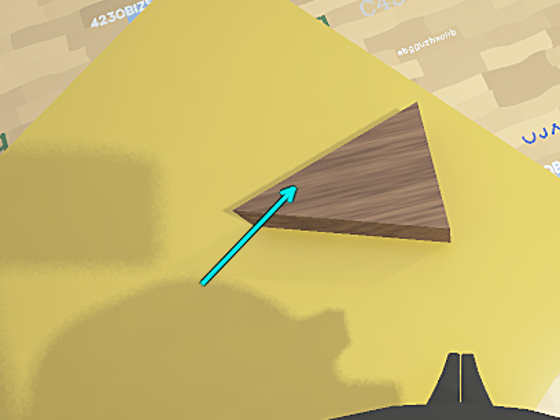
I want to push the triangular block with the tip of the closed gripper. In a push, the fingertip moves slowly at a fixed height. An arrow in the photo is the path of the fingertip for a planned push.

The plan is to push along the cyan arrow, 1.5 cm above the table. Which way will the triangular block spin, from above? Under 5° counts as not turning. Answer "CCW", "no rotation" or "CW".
CW
